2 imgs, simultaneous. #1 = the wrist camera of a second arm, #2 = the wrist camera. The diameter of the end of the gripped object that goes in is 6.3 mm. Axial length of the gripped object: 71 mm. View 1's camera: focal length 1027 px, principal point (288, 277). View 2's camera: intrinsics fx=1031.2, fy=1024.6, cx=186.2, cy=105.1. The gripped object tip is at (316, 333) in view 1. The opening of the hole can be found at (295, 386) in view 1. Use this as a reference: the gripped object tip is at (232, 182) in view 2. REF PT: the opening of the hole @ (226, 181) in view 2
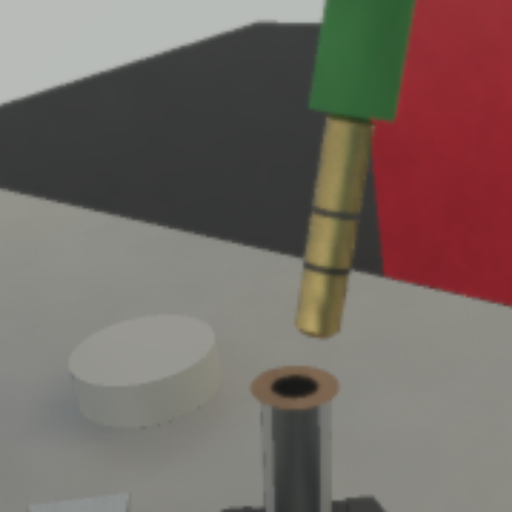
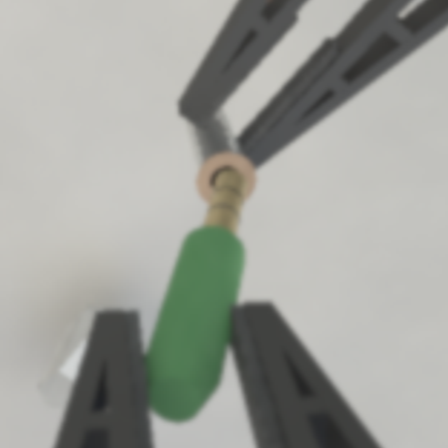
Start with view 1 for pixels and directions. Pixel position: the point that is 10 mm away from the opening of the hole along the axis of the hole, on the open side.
(293, 323)
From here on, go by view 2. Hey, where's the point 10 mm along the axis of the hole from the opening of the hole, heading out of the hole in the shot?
(233, 201)
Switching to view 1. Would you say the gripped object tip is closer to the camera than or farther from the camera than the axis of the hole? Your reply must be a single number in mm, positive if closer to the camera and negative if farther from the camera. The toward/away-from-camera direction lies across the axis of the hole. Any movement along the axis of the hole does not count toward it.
2.7
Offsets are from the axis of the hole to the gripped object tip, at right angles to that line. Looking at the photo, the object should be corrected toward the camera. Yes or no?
No
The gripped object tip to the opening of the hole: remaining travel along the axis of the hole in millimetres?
9.7 mm
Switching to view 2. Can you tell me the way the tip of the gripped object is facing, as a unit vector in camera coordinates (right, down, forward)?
[0.15, -0.35, 0.93]
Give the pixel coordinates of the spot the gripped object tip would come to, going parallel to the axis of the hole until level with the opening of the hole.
(225, 163)
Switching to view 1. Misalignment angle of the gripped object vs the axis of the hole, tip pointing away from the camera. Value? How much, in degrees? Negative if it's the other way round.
-11
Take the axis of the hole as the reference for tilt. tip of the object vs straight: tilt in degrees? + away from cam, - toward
-11°
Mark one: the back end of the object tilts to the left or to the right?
right
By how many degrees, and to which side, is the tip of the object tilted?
10° to the left
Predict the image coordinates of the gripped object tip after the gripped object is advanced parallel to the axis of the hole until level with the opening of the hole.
(316, 395)
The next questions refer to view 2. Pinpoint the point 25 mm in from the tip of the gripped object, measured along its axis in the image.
(216, 241)
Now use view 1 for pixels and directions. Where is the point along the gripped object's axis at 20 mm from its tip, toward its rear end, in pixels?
(339, 189)
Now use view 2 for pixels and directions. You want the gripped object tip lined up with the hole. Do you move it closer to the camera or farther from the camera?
farther
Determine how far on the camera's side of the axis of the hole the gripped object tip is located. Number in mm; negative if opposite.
4.0
